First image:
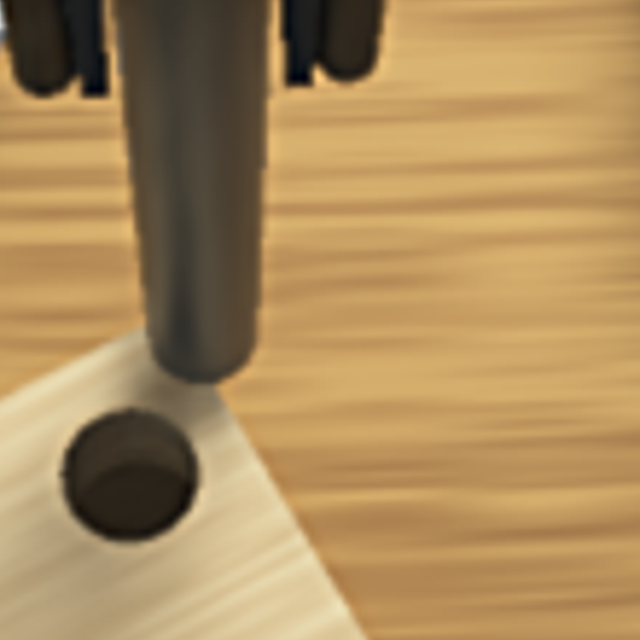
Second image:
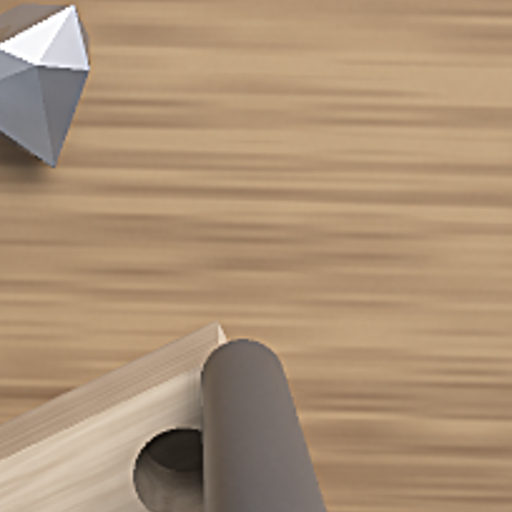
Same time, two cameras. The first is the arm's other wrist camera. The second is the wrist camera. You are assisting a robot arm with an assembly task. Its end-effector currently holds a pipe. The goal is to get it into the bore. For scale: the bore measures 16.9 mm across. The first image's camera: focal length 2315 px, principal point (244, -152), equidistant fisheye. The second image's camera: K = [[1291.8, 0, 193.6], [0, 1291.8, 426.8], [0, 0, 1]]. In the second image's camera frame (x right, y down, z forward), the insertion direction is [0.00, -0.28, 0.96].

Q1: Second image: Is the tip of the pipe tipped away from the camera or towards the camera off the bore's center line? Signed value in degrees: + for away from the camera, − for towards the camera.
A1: 0
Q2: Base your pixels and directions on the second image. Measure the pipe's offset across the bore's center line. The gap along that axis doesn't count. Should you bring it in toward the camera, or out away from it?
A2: Out away from it
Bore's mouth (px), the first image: (129, 475)
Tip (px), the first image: (202, 331)
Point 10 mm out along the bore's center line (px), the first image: (126, 456)
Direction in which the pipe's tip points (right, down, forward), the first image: [-0.01, 0.49, 0.87]
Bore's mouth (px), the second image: (183, 476)
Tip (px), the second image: (242, 380)
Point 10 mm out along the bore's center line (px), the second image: (183, 496)
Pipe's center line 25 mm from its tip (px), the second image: (249, 422)
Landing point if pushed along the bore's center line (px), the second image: (242, 377)
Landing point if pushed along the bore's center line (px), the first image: (203, 336)
